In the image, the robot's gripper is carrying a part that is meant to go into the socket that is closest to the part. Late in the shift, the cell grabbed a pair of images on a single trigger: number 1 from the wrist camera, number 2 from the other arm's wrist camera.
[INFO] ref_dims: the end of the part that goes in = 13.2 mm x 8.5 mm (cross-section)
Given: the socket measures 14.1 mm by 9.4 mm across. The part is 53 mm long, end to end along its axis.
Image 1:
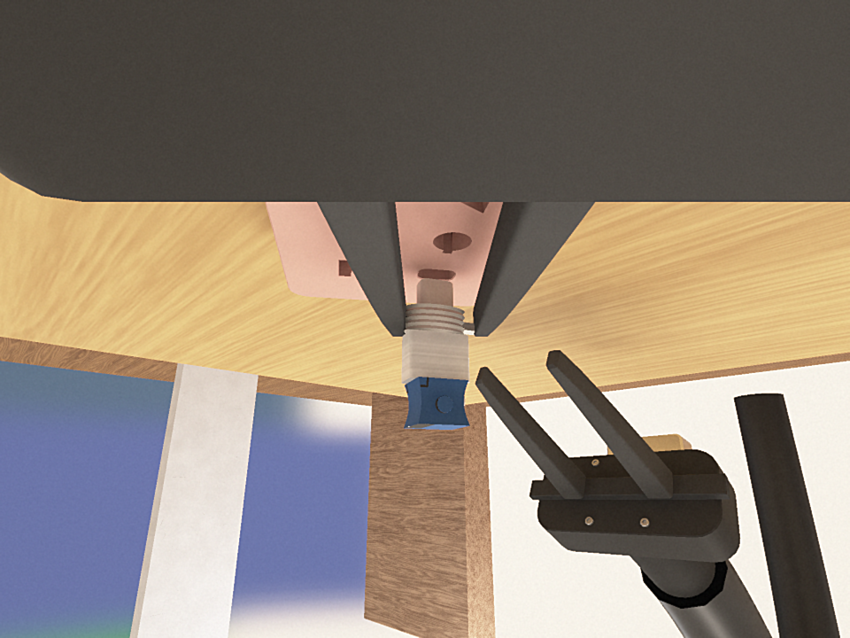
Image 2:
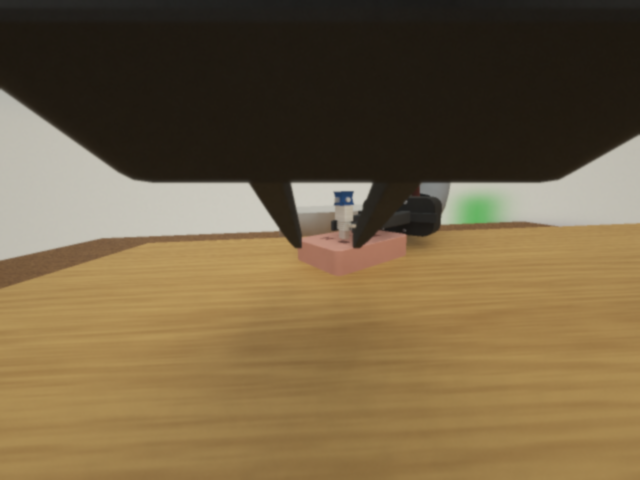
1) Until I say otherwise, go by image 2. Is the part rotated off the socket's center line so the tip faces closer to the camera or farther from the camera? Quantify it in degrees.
0 degrees
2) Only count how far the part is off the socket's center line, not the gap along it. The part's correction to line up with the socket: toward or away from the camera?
Toward
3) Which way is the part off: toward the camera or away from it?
Away from the camera, 2 mm.
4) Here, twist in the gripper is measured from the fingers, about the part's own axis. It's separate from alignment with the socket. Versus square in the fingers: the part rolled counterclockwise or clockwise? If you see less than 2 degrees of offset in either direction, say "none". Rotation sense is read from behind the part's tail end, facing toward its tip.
clockwise
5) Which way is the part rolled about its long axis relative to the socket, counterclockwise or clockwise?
clockwise
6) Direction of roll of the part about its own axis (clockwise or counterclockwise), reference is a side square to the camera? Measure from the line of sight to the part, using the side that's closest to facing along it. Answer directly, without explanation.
counterclockwise
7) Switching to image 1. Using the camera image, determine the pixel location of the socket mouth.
(436, 275)
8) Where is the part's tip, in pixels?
(434, 283)
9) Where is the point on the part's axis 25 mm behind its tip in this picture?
(435, 347)
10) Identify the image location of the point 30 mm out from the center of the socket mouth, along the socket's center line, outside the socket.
(436, 350)
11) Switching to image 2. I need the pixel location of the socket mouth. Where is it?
(343, 241)
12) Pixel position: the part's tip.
(344, 238)
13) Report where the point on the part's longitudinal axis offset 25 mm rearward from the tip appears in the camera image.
(343, 216)
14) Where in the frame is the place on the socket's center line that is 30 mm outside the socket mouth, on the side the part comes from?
(343, 215)
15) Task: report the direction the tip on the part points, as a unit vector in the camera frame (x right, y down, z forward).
[0.04, 0.98, 0.21]
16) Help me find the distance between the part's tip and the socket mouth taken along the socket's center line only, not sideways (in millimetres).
4
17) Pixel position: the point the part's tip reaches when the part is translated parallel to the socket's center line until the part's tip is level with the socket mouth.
(344, 241)
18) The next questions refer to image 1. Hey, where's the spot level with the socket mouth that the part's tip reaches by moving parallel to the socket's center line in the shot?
(434, 273)
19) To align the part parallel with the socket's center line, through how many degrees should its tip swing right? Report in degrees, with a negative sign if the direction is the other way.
0
